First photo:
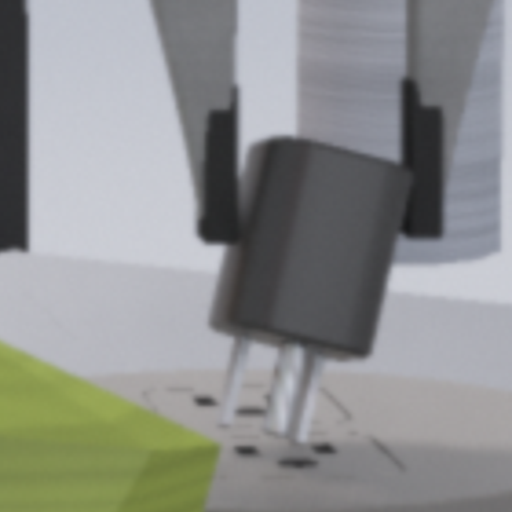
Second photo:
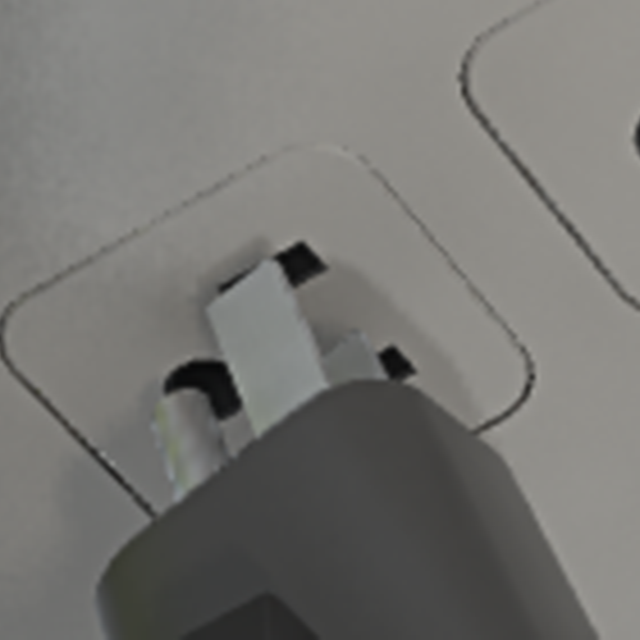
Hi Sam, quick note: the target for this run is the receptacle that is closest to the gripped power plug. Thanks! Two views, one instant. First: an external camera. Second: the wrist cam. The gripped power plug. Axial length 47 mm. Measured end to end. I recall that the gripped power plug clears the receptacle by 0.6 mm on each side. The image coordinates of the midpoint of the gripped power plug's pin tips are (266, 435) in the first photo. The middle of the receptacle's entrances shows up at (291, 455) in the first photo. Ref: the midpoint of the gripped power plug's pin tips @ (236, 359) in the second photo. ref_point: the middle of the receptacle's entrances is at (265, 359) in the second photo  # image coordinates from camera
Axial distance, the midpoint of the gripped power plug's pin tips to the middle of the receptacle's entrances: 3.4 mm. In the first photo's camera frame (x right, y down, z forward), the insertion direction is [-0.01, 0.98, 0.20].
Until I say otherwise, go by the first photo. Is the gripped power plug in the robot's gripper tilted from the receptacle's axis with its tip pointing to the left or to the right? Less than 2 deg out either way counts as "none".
left

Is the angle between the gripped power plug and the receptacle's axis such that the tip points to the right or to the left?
left

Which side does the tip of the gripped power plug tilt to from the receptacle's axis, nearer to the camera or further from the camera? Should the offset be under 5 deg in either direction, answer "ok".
nearer

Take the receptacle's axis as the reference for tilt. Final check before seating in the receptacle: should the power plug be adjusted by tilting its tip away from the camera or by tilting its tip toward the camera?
It should be adjusted by tilting its tip 14° away from the camera.

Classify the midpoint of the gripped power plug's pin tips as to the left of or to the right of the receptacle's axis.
left
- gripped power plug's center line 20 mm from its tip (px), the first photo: (294, 315)
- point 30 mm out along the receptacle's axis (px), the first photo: (292, 273)
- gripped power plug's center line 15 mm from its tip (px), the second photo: (304, 529)
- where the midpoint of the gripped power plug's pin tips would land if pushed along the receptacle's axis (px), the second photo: (235, 326)
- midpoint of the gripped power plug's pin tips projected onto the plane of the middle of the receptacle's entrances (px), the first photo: (266, 456)
